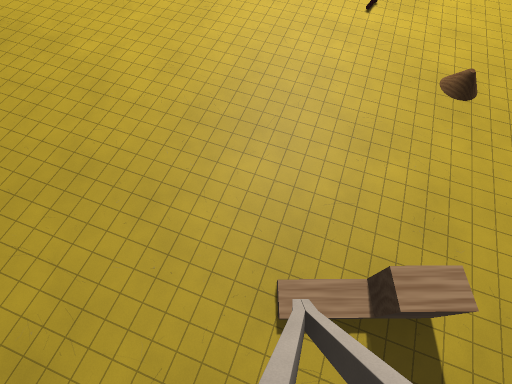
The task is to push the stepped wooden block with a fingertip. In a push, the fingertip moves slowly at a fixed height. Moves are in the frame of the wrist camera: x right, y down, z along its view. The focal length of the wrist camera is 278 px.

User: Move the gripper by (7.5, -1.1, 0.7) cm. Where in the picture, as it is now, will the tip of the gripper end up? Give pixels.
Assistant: (420, 286)

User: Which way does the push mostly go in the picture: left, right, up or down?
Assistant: right

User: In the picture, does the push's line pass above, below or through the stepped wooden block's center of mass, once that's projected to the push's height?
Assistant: Through it

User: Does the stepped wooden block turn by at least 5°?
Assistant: No

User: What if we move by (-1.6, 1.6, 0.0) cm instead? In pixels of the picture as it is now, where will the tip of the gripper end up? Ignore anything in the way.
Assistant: (273, 336)

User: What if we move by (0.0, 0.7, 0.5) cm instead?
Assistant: (299, 317)

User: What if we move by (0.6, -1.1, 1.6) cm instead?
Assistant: (305, 280)
